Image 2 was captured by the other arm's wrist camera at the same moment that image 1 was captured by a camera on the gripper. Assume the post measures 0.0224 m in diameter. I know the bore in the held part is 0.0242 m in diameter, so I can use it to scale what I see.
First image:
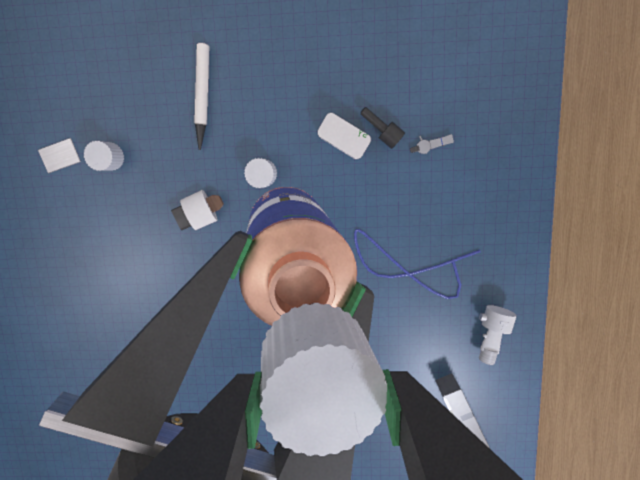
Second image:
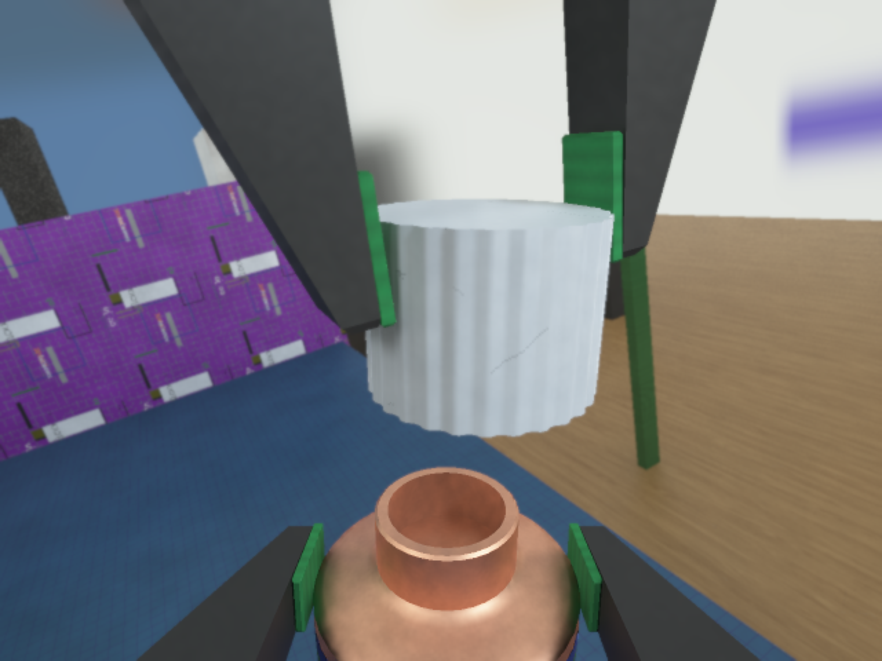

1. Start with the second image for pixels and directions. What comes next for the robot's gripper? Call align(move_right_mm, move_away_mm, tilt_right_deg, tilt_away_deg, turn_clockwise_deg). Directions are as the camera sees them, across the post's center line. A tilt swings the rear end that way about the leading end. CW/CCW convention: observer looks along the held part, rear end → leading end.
align(-4.5, 6.1, 0, 0, 0)
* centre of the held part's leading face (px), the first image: x=314, y=351
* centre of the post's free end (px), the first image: x=302, y=292
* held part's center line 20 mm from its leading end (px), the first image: x=324, y=397
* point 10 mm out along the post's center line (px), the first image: x=305, y=304
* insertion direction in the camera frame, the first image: [-0.13, -0.26, 0.96]
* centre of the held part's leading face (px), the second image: x=480, y=380
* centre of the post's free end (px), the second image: x=446, y=506
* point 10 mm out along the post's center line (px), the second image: x=446, y=450
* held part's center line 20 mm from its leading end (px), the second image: x=484, y=225
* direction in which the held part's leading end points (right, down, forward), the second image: [0.00, 0.94, 0.33]
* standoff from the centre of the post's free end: 24 mm
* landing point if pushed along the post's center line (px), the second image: x=476, y=533
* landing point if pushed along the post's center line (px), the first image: x=305, y=312
